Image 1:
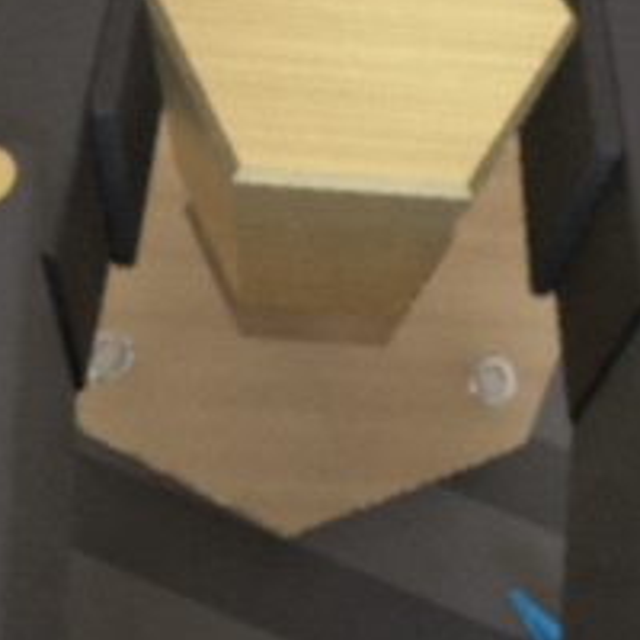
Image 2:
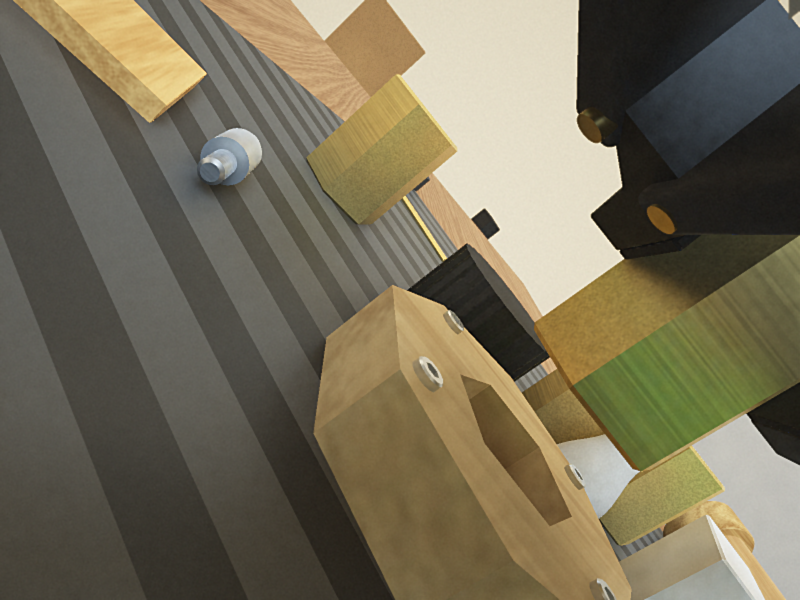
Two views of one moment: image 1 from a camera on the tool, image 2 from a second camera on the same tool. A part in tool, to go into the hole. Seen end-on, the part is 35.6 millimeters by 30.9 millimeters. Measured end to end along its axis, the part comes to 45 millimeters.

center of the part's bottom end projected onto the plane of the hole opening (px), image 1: (321, 219)
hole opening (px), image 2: (515, 445)
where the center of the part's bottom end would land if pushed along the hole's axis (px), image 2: (515, 445)
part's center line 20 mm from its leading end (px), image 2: (682, 338)
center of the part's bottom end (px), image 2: (588, 398)

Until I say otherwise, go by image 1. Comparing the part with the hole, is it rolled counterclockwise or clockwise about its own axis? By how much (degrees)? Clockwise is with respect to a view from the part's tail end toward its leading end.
0°
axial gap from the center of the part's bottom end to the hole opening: 16.9 mm
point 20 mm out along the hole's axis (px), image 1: (331, 169)
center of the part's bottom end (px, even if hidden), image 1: (329, 178)
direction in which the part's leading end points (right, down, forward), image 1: [-0.09, 0.42, 0.90]
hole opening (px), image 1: (321, 219)
